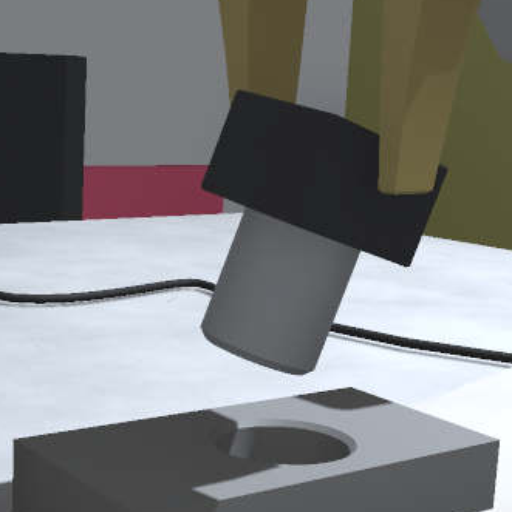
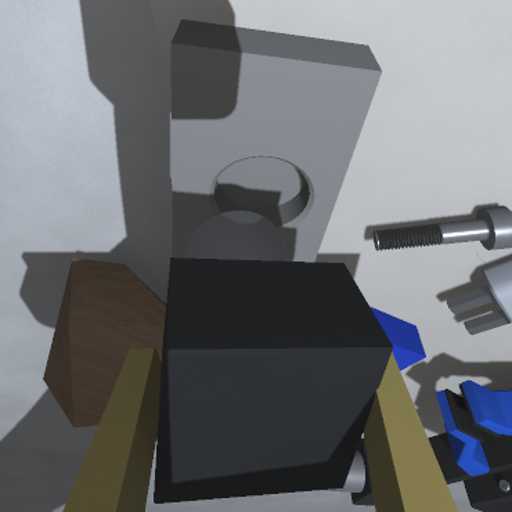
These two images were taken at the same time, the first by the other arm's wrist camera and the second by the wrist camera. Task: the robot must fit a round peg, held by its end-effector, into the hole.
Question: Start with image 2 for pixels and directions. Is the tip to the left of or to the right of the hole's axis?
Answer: left
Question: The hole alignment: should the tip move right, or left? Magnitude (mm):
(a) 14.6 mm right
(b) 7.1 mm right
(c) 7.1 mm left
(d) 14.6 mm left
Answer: b
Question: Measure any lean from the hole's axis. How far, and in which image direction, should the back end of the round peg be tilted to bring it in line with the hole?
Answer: 8° to the left
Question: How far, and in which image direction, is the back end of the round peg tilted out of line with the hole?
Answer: 8° to the right
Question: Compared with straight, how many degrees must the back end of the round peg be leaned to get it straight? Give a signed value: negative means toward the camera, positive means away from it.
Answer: +17°
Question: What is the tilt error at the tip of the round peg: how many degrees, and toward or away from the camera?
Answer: 17° away from the camera
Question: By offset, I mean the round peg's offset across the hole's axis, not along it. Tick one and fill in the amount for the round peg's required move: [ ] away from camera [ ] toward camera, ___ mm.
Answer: Toward camera, 3.2 mm
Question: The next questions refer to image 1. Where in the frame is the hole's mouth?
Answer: (282, 440)
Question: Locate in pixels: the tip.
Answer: (254, 355)
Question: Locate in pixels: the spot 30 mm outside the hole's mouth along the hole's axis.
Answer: (291, 305)
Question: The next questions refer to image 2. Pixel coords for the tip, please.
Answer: (235, 250)
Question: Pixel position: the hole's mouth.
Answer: (261, 198)
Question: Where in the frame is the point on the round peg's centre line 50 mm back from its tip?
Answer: (265, 417)
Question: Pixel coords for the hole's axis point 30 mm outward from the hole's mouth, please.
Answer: (262, 279)
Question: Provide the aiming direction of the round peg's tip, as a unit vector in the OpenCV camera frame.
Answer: [-0.15, -0.41, 0.90]
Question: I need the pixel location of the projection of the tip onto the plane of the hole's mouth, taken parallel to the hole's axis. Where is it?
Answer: (238, 205)
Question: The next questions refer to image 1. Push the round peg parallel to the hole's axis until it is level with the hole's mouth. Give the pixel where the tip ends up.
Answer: (249, 434)
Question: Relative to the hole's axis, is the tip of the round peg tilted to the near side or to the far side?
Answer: near side
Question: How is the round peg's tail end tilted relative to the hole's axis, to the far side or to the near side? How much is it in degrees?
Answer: far side, 6°
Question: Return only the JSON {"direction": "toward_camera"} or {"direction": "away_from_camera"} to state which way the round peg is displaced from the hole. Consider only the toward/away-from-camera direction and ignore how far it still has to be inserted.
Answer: {"direction": "away_from_camera"}
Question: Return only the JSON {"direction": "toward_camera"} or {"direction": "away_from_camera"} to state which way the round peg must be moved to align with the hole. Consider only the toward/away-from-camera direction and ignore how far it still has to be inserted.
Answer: {"direction": "toward_camera"}
